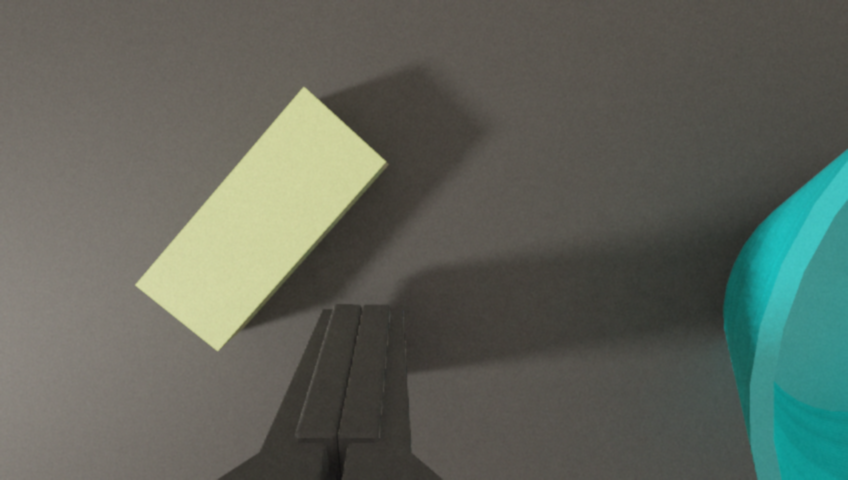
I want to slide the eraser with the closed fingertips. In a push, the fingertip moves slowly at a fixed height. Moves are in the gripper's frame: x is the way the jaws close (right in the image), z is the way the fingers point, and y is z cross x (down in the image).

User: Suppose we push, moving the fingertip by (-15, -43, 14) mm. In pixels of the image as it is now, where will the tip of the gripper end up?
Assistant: (290, 133)

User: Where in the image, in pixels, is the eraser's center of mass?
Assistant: (268, 221)

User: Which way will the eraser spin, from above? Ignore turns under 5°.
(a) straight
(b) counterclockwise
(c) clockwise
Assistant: b

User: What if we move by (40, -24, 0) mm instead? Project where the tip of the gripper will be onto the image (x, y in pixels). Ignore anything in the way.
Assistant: (566, 248)

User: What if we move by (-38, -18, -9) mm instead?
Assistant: (143, 298)

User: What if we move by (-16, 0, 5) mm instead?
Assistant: (295, 330)
